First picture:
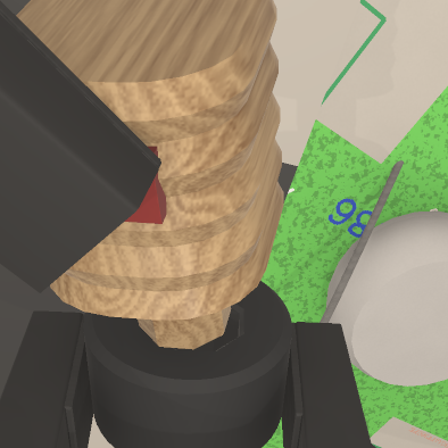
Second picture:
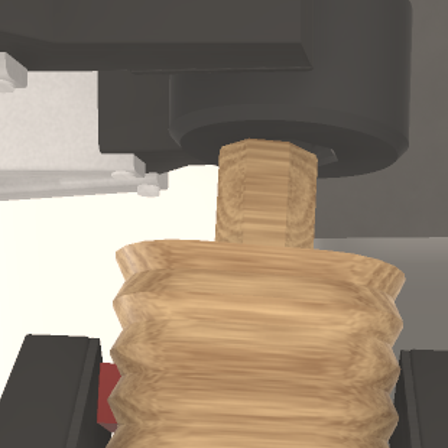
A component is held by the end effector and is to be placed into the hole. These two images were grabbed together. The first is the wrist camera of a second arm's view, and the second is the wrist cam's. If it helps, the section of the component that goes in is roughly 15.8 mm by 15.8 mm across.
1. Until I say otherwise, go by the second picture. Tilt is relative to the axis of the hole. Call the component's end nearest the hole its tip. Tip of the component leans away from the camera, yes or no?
Yes

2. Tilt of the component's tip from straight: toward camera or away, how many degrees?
Away, 6.8°

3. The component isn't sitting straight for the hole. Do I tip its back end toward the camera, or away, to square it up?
Away

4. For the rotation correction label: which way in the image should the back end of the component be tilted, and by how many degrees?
Right, 1.6°

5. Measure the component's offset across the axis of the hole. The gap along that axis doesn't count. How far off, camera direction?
2 mm too close to the camera.

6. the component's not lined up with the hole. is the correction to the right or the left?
to the right

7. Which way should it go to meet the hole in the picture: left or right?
Right
